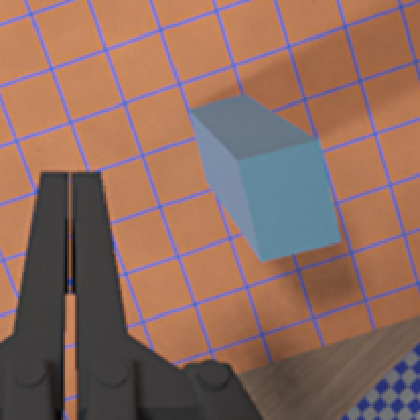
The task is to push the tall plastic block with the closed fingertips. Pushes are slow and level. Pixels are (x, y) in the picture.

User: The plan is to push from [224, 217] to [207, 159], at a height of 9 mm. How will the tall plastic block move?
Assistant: It slides, and turns clockwise by about 30° (seen from above).
